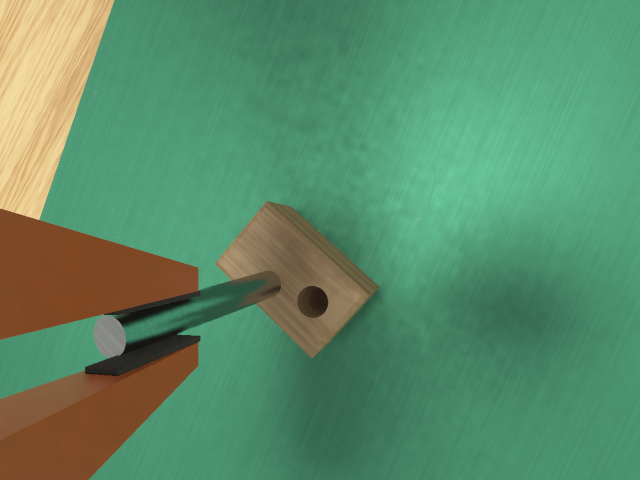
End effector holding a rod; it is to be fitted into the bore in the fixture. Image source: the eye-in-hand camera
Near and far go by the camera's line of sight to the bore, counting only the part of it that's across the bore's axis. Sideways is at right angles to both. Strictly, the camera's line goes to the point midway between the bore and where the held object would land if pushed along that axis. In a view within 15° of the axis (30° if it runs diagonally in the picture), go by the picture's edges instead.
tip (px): (269, 284)
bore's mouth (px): (312, 301)
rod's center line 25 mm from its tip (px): (229, 297)
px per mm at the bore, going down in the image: 2.7
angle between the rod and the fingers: 11 degrees
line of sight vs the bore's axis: 16 degrees
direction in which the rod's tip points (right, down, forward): [0.40, -0.08, 0.91]
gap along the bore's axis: 7.9 mm
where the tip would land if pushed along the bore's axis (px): (276, 282)
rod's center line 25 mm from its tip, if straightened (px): (242, 291)
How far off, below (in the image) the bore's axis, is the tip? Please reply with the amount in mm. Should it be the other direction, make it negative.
-11.5
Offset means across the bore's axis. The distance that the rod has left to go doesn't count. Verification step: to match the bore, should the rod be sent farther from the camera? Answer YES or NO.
NO
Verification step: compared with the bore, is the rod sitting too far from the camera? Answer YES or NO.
YES
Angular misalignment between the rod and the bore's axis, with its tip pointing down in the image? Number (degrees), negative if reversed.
-1
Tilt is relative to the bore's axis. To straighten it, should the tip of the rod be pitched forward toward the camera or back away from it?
The tip should be pitched back away from the camera.
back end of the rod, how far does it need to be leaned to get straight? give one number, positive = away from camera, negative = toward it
-11°
